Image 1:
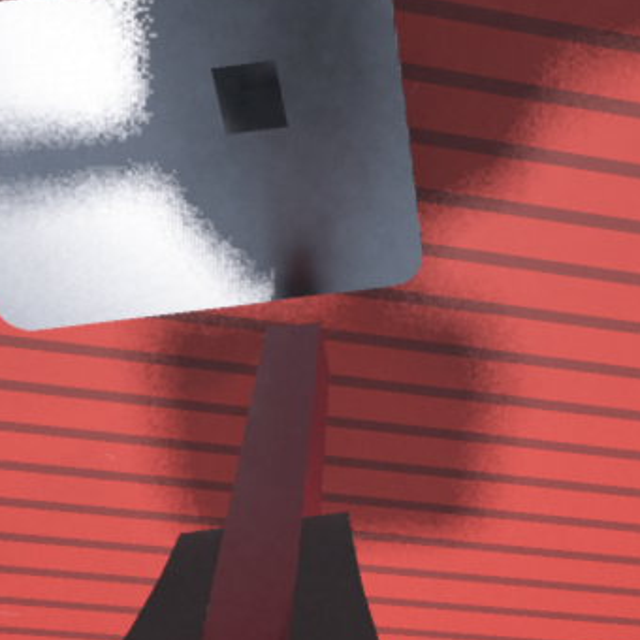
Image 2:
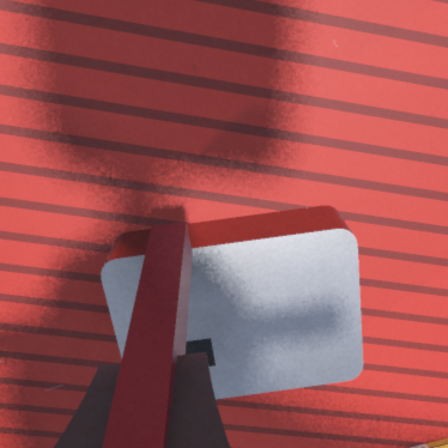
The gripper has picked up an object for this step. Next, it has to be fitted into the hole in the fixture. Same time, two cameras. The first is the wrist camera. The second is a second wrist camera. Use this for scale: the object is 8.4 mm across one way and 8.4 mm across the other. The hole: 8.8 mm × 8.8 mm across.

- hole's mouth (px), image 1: (250, 98)
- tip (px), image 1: (298, 350)
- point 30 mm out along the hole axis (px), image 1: (227, 178)
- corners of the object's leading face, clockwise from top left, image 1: (265, 328), (320, 321), (329, 371), (276, 378)
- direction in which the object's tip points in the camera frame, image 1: [-0.07, -0.57, 0.82]
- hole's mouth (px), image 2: (197, 354)
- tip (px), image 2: (172, 240)
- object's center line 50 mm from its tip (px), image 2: (156, 351)
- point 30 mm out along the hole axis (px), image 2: (194, 411)
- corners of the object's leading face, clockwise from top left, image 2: (151, 226), (186, 221), (192, 254), (158, 258)
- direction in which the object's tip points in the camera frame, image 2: [-0.07, -0.57, 0.82]
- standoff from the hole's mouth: 7.7 mm
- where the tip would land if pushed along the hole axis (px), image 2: (174, 231)
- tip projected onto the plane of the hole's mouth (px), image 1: (300, 326)
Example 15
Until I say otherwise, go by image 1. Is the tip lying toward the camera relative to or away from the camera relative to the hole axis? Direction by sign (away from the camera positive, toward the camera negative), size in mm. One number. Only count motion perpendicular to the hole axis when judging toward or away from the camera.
32.8
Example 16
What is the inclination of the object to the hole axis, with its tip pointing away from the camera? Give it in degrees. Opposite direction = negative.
6
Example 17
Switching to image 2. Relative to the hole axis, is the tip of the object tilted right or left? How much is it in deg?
left, 1°
